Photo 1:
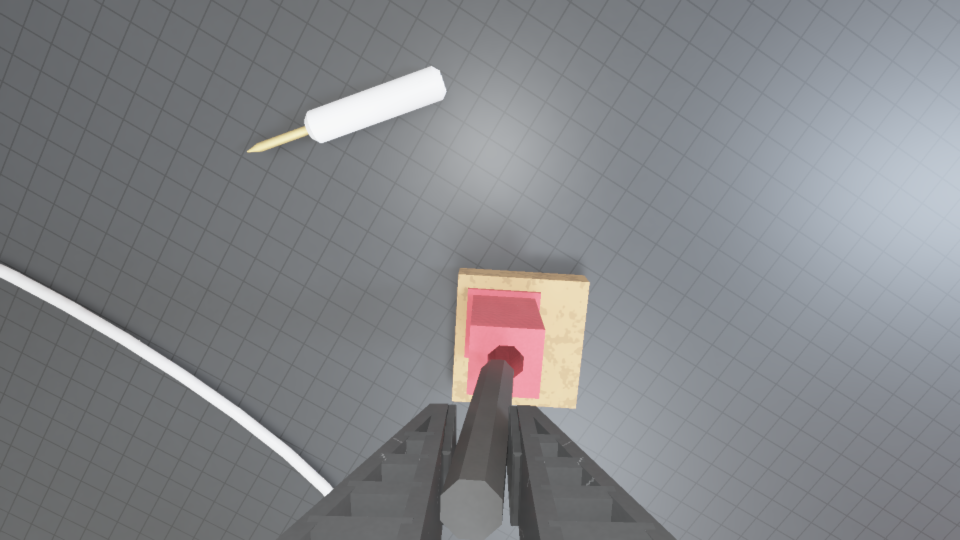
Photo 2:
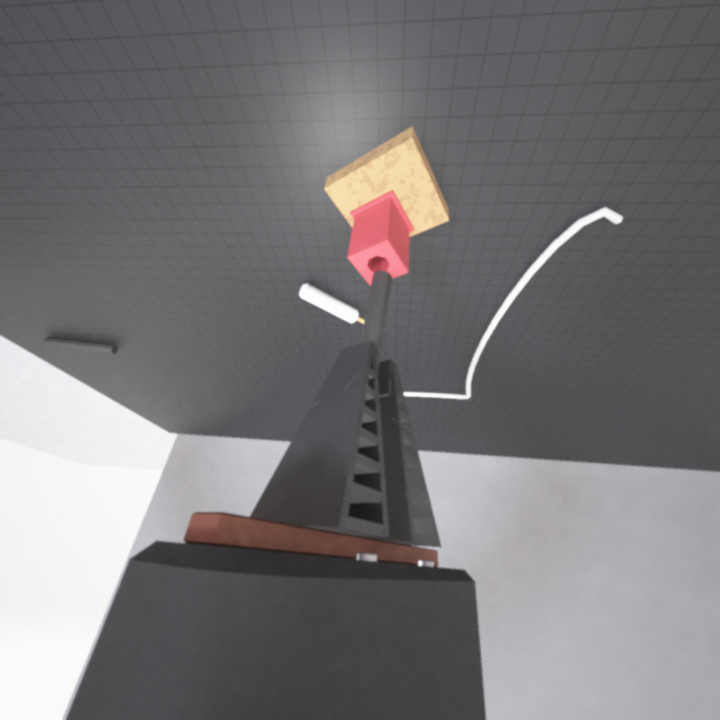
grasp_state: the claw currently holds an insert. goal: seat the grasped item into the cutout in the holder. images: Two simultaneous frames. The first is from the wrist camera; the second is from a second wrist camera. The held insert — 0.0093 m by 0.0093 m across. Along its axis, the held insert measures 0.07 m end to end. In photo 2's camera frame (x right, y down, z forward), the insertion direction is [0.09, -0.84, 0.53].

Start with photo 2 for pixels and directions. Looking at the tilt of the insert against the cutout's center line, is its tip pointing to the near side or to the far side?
Near side
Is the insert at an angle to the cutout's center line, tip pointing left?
No
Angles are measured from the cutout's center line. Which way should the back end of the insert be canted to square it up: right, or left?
It should be canted right.
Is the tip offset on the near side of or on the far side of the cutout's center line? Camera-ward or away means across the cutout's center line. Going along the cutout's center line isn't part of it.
Far side
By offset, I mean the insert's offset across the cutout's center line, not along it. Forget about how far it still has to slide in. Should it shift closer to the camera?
Yes
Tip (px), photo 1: (497, 375)
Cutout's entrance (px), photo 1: (505, 362)
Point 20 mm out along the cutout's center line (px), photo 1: (508, 393)
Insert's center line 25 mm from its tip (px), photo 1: (491, 406)
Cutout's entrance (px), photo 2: (378, 264)
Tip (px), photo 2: (382, 276)
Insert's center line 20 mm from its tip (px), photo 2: (376, 312)
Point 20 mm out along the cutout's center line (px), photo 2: (375, 295)
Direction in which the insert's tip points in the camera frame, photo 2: [0.15, -0.90, 0.40]
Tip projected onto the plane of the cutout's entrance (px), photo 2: (383, 267)
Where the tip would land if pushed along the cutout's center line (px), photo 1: (496, 366)
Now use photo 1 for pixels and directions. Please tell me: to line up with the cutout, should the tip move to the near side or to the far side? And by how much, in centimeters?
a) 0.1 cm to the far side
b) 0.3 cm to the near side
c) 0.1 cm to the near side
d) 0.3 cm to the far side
c
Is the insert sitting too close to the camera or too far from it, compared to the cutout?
Too far
